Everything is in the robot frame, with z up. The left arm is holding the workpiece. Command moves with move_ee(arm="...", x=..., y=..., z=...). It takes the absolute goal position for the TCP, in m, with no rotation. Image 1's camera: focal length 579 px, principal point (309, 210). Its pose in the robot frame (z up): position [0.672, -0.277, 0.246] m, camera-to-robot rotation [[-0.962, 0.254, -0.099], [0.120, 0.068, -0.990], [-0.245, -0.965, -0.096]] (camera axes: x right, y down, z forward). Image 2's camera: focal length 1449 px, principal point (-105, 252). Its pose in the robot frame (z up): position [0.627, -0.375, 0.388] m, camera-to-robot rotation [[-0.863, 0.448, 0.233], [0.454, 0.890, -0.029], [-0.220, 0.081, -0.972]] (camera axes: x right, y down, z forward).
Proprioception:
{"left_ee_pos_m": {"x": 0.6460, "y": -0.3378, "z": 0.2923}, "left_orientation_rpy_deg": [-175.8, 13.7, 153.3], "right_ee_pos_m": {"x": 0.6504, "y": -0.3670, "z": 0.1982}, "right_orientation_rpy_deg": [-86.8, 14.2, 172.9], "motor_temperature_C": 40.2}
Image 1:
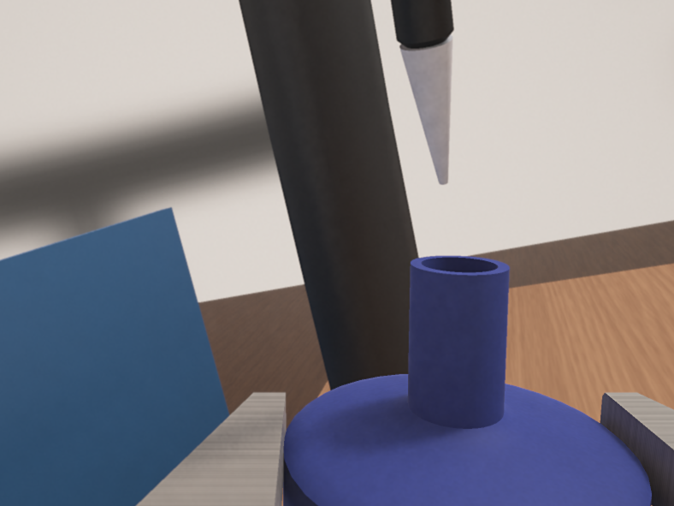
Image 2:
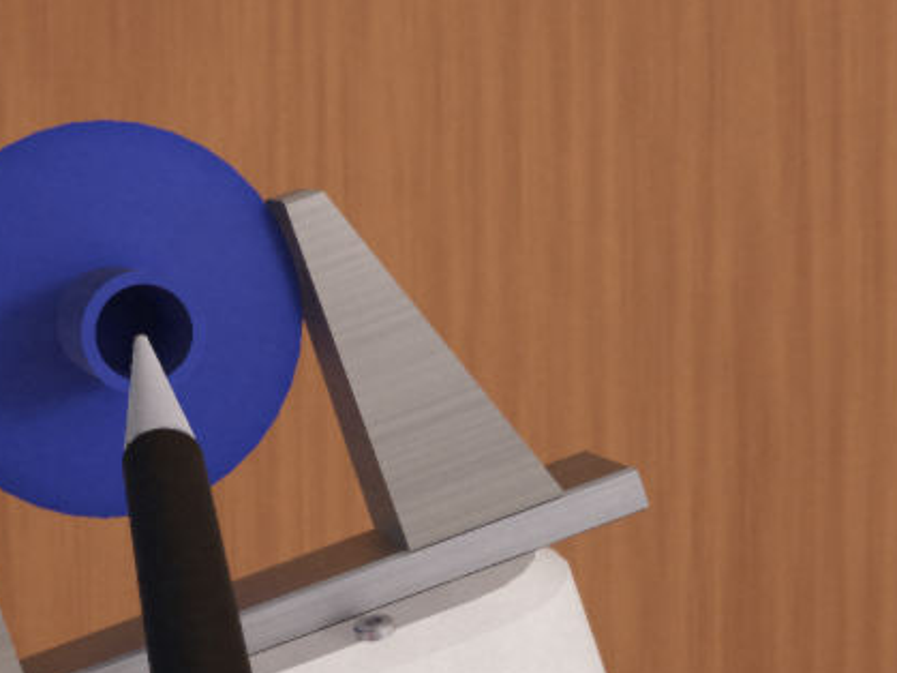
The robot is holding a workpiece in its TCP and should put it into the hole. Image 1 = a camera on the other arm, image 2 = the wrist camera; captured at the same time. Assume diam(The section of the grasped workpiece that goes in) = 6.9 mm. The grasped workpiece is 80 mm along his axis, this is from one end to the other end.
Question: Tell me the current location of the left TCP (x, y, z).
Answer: {"x": 0.6460, "y": -0.3378, "z": 0.2923}
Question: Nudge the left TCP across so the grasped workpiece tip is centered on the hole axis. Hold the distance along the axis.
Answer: move_ee(arm="left", x=0.6438, y=-0.3367, z=0.2917)
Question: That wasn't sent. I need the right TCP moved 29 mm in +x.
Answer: move_ee(arm="right", x=0.6794, y=-0.3670, z=0.1982)
